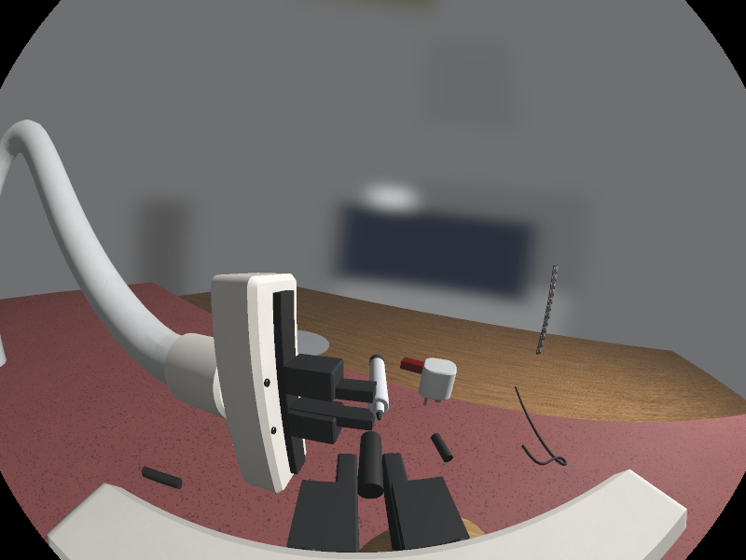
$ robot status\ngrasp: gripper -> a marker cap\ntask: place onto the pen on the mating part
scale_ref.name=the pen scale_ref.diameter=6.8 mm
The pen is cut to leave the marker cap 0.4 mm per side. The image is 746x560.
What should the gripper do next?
Move the marker cap 4 mm right and 2 mm closer to the camera. Then push it straight on.
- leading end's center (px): (370, 438)
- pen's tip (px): (379, 419)
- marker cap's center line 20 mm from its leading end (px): (370, 464)
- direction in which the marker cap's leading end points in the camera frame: [0.00, -0.05, 1.00]
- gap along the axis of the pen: 16 mm
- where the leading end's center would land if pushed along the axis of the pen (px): (371, 421)
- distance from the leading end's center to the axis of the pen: 5 mm
